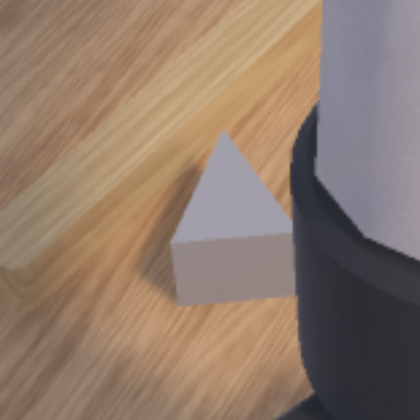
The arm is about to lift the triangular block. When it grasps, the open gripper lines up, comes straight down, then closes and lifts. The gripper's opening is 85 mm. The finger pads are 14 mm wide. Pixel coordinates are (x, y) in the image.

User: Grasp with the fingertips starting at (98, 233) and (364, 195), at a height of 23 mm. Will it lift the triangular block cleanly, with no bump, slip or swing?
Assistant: Yes
